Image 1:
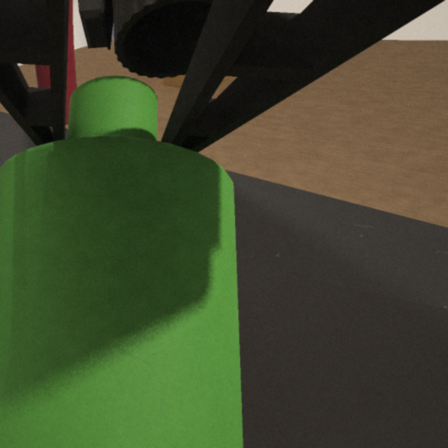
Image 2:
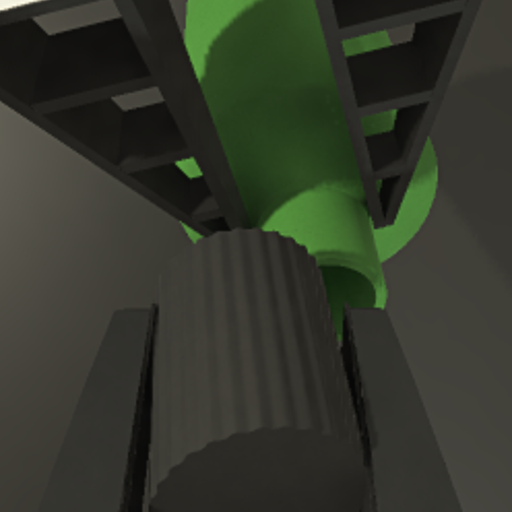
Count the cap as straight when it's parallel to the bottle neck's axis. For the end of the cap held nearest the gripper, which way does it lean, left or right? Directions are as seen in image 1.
left

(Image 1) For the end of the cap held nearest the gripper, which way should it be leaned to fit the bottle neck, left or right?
right

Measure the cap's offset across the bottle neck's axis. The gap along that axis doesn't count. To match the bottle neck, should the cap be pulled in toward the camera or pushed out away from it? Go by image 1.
Pushed out

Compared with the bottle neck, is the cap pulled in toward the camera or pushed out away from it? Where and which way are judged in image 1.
Pulled in

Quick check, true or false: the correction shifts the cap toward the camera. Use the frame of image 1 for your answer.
False

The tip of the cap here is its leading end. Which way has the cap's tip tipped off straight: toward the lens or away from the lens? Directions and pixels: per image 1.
Away from the lens, by 2°.

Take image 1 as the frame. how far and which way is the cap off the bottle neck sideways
14.0 mm right
